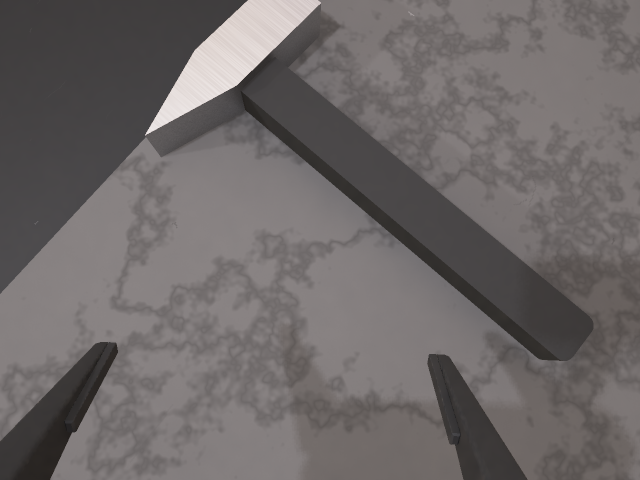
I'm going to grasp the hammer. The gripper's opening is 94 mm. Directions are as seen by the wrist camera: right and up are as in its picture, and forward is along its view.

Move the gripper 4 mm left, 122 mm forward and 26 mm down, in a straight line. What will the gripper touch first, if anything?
The table

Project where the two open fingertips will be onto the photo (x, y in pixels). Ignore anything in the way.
[200, 347] and [373, 354]

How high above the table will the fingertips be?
-5 mm

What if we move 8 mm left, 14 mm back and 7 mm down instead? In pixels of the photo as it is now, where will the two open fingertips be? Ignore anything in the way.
[68, 381] and [408, 393]

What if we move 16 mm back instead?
[94, 358] and [439, 371]

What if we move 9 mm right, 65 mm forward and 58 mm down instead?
[200, 448] and [417, 455]

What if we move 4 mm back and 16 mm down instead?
[112, 404] and [430, 415]

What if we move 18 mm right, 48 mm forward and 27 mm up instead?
[212, 252] and [447, 261]

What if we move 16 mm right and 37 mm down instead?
[172, 470] and [481, 479]

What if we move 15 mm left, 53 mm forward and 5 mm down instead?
[133, 332] and [364, 341]
